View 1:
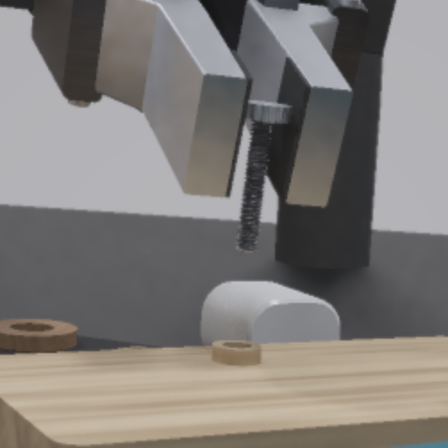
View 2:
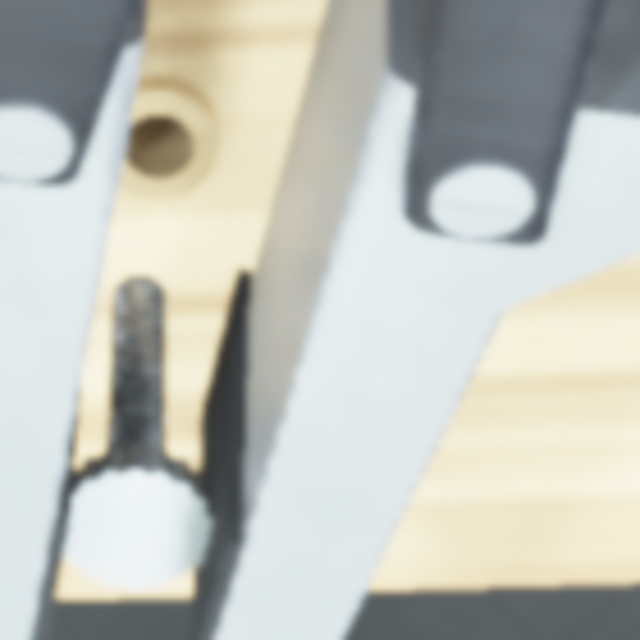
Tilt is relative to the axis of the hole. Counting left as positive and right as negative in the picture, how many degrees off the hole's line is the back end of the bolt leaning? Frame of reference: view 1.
-4°

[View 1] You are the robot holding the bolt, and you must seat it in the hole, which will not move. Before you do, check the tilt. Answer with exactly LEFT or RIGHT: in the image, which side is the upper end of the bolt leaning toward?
RIGHT

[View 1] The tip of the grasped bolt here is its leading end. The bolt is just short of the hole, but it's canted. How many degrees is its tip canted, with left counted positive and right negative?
+4°

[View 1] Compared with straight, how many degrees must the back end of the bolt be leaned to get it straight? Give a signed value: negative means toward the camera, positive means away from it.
+4°

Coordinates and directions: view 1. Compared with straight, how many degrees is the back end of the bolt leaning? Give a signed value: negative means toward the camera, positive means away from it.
-4°

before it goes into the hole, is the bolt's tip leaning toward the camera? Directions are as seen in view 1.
no

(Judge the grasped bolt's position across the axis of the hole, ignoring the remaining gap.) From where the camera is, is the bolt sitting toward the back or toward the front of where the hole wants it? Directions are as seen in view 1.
front
